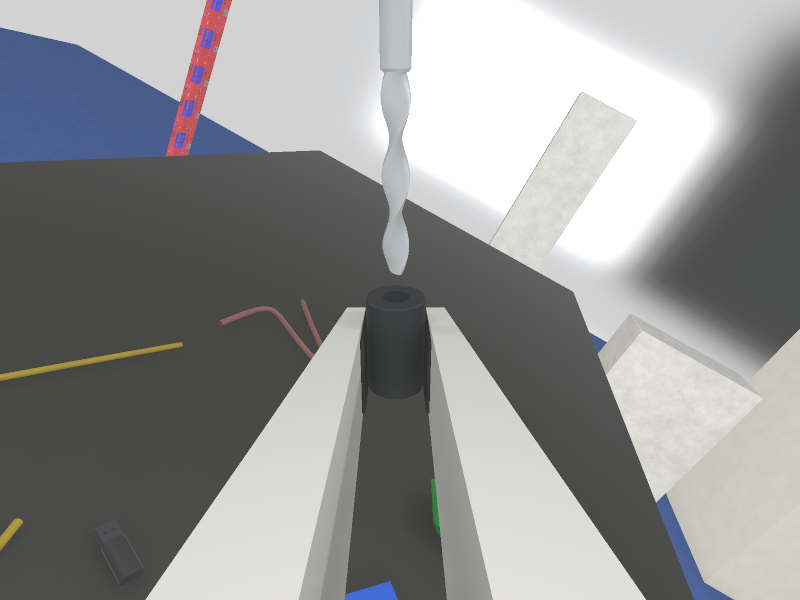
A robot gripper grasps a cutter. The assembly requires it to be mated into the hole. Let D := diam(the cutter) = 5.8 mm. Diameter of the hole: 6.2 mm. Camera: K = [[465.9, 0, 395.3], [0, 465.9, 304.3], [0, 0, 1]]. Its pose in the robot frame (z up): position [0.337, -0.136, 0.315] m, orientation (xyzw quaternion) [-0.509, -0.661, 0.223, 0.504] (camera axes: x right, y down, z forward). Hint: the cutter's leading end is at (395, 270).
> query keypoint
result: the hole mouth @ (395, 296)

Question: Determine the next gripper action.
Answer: It's lined up and straight, so guide it straight in.
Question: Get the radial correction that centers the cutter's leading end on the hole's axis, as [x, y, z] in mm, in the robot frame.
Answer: [0.0, 0.0, 0.0]
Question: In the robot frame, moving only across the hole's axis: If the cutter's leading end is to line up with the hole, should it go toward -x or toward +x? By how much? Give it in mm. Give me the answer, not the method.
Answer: 0.0 mm
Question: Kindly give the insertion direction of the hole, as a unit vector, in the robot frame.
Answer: [0.02, 0.44, -0.90]
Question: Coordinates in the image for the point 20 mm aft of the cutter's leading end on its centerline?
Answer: (395, 178)
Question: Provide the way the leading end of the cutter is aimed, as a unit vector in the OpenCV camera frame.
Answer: [0.00, 0.90, 0.43]
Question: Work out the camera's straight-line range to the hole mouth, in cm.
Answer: 10.6 cm
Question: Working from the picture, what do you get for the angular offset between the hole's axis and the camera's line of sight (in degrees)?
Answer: 65
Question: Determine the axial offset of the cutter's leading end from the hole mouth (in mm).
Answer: 6.4
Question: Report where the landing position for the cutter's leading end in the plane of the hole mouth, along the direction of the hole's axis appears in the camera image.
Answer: (395, 296)
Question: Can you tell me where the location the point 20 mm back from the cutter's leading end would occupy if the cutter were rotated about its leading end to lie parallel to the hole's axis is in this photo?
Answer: (395, 178)
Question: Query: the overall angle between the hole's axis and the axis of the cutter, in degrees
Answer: 0
